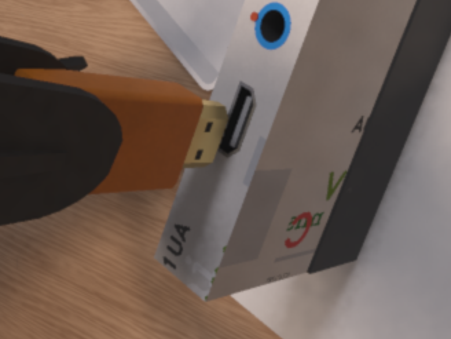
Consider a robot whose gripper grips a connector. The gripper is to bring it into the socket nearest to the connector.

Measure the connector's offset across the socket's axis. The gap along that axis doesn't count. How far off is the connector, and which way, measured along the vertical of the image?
3.2 mm toward the bottom
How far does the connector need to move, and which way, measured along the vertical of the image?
3.2 mm toward the top
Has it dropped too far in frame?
Yes
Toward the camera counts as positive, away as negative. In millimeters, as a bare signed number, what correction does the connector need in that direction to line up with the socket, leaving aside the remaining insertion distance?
4.6
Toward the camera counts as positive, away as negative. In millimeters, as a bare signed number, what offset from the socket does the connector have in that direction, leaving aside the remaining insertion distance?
-4.6
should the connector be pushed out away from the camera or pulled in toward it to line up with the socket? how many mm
pulled in toward the camera, 4.6 mm
